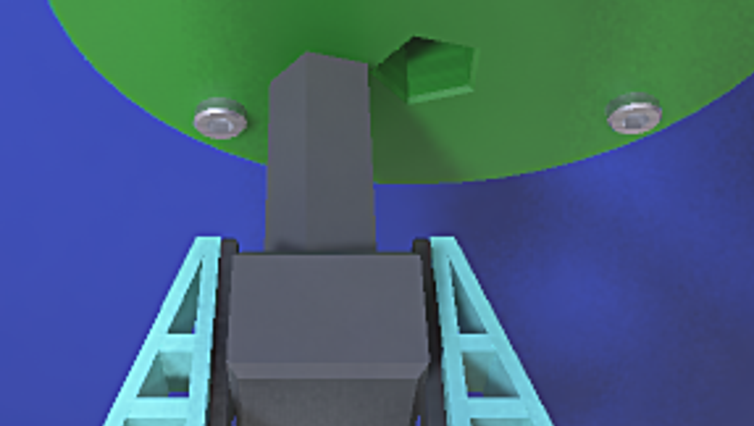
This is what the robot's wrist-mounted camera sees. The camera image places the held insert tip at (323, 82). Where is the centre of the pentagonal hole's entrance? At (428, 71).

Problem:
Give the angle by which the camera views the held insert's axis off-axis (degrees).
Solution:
54°
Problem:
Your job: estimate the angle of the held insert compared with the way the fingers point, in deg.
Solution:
0°
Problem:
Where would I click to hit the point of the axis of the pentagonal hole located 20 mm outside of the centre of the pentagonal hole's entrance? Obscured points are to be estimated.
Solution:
(444, 223)
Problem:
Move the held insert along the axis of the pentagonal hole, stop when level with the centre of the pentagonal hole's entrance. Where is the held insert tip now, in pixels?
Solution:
(322, 70)
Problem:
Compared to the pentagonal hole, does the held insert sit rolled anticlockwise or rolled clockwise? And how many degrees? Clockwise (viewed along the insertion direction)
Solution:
Clockwise, 1°
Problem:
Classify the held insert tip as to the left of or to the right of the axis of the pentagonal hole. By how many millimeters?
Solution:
Left, 12.8 mm
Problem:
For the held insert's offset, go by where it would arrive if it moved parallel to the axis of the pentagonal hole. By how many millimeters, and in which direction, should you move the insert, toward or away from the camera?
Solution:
1.2 mm away from the camera
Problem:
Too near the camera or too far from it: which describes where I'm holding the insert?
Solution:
Too near the camera.
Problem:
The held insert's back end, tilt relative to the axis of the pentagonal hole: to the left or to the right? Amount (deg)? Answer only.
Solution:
0°
